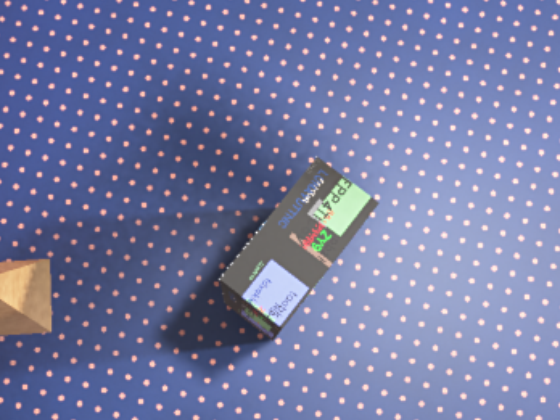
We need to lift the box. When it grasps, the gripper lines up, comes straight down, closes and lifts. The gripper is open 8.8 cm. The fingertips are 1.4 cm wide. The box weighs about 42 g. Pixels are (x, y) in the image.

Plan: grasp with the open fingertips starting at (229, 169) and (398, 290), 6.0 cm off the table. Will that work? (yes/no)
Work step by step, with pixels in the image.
Way in: clear.
The fingers overlap it by 2.7 cm from their tips.
Width at the pads: 3.0 cm
Once gripped, the pads press on it head-on.
Weight: about 42 g
Center of mass: (292, 258), 1.2 cm horizontally from the middle of where it's gripped
The pads can hold that.
Answer: yes
